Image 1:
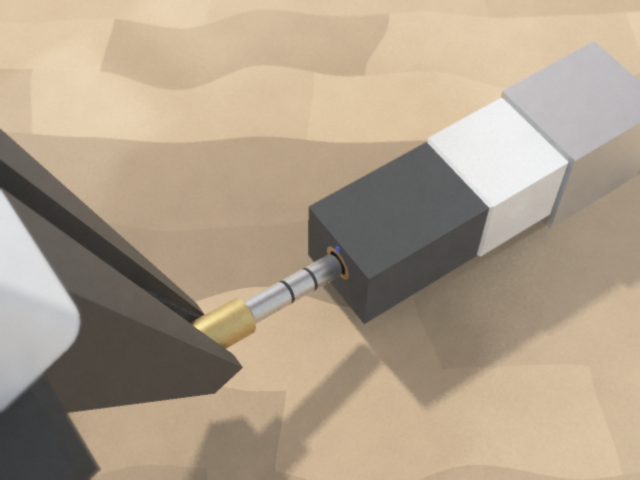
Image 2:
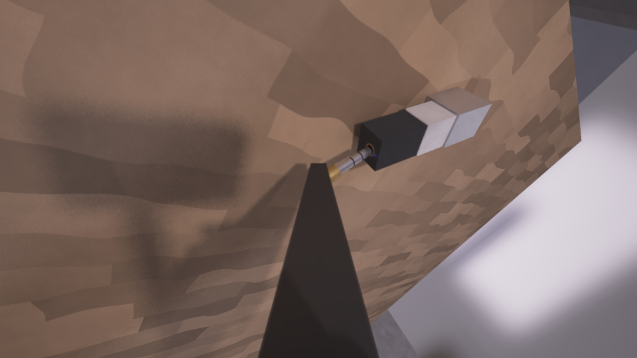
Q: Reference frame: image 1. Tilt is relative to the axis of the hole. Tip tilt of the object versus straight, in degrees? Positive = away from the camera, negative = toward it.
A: +11°

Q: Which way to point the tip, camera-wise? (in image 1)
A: Toward the camera.
